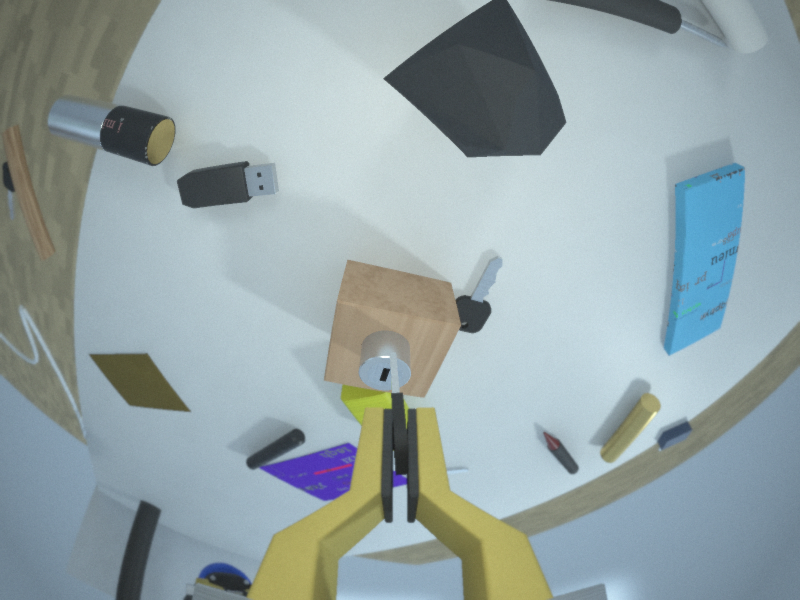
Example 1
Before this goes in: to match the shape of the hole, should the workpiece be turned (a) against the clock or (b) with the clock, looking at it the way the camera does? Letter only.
b
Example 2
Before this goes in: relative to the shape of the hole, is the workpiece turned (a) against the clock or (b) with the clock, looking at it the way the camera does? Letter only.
a
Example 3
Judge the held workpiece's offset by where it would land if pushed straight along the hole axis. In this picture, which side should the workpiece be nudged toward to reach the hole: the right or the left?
It should be nudged toward the left.
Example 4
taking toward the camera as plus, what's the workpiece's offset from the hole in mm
+12.3 mm
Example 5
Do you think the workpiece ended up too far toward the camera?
Yes
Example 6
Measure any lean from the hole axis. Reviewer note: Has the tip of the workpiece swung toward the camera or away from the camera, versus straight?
The tip has swung 5° away from the camera.
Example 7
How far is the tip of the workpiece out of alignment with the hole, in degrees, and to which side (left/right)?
3 degrees, left
